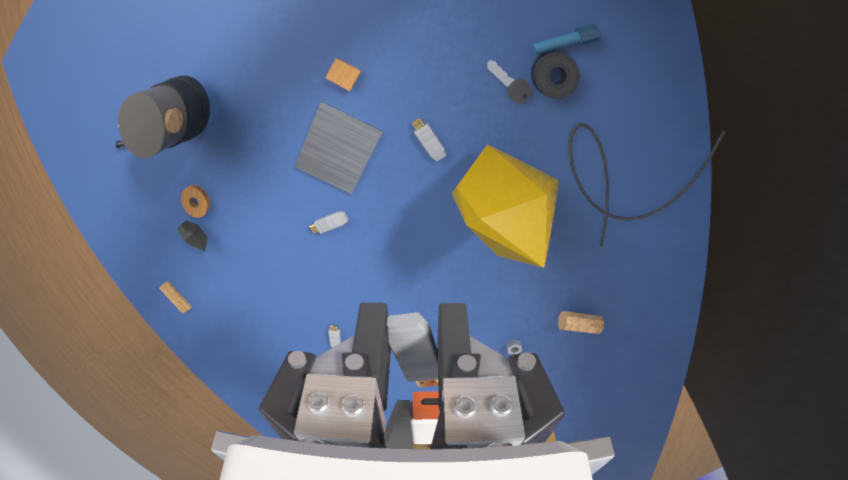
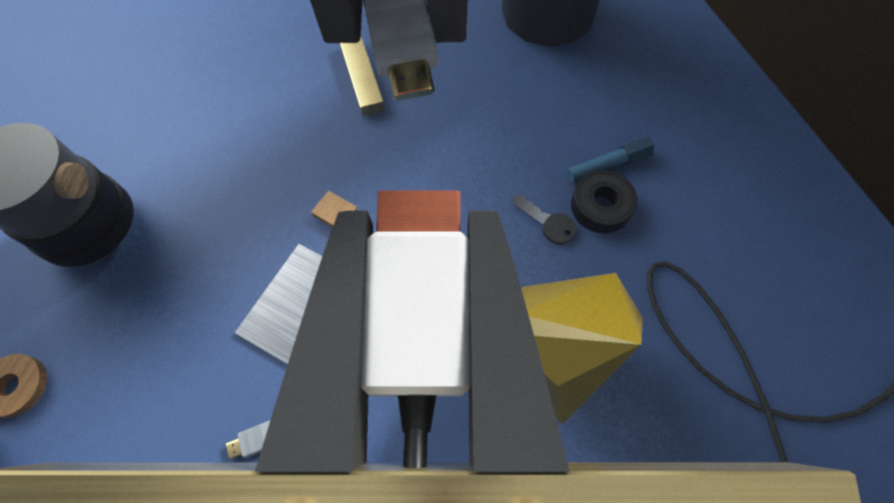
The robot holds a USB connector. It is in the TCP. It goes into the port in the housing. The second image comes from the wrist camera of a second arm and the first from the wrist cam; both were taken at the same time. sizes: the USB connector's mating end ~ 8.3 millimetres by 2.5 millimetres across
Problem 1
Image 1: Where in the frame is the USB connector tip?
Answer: (429, 383)

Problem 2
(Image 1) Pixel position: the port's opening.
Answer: (431, 401)

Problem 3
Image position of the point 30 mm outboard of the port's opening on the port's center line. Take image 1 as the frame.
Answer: (433, 362)

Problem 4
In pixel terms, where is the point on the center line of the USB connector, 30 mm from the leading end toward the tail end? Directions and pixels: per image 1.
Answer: (408, 334)

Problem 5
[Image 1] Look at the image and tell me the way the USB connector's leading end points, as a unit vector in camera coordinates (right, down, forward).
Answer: [0.20, 0.77, 0.61]

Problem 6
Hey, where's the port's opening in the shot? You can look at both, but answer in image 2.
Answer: (420, 200)

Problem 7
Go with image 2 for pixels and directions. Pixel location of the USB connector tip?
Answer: (414, 94)

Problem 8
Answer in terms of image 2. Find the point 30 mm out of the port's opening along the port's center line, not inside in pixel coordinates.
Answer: (422, 65)

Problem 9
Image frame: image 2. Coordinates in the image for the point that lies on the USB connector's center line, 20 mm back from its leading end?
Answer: (396, 12)

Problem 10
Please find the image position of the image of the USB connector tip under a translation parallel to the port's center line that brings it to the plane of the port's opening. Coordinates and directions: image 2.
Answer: (412, 193)

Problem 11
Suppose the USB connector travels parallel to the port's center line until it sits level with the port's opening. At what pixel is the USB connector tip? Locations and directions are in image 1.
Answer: (428, 408)

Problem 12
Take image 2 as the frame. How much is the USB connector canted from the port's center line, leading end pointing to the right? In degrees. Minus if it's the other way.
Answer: 12

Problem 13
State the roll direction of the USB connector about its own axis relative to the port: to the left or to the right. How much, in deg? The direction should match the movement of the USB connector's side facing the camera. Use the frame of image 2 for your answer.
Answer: left, 1 degree

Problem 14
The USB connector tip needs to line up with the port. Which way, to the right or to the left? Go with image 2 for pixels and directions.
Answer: right

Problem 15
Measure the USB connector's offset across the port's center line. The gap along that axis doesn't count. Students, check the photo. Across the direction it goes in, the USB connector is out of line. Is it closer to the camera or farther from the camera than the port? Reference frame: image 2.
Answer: Closer

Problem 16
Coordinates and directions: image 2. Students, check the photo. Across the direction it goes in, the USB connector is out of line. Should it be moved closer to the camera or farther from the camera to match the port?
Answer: Farther
